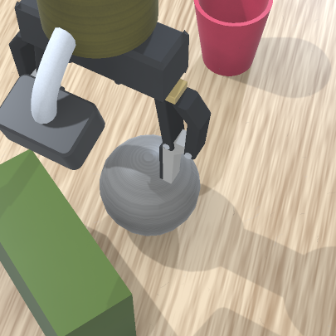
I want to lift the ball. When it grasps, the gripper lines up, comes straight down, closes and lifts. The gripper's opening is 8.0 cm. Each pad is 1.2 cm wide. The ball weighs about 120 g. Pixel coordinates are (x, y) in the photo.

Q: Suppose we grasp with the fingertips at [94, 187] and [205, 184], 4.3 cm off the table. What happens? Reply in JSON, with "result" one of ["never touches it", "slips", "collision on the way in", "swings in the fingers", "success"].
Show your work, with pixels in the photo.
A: Way in: clear.
The fingers overlap it by 3.0 cm from their tips.
Width at the pads: 7.0 cm
Once gripped, the pads press on it about 10° from head-on.
Weight: about 120 g
Center of mass: [149, 185], 0.5 cm horizontally from the middle of where it's gripped
The pads can hold that.
Answer: {"result": "success"}
